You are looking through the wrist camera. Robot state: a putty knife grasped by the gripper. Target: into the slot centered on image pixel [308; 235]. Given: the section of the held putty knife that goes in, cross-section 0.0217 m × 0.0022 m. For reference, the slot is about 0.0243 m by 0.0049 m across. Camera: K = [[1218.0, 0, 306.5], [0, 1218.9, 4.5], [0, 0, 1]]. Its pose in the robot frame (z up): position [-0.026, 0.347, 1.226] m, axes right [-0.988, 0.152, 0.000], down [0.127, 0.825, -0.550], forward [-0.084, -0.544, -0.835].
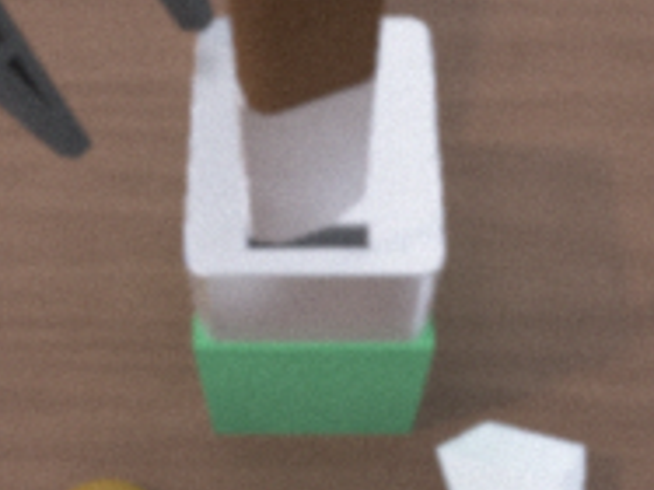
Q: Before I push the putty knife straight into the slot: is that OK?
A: No. Roll the putty knife 22 degrees clockwise, as seen from its rear end. Move the putty knife 7 mm away from the camera. Then push it straight in.

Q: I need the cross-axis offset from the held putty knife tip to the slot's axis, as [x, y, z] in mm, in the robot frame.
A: [-1.3, -6.5, 0.0]

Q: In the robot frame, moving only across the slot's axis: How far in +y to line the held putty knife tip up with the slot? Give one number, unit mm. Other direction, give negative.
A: -6

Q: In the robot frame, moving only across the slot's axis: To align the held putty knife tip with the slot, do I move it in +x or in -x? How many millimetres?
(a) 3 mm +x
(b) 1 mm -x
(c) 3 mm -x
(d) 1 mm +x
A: b

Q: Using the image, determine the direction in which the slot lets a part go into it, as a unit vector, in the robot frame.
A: [0.00, 0.00, -1.00]

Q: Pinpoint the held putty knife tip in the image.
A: (306, 230)

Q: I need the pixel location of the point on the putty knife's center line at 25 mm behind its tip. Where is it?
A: (306, 171)

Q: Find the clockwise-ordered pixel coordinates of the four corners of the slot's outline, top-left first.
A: (247, 224), (369, 224), (370, 247), (246, 247)

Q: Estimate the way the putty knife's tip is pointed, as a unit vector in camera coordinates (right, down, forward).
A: [0.00, 0.55, 0.84]

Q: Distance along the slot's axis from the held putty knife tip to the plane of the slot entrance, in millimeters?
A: 18 mm

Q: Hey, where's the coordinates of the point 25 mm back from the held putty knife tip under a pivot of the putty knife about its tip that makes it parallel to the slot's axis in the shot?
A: (306, 171)

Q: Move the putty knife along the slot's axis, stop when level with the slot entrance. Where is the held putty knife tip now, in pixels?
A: (306, 267)
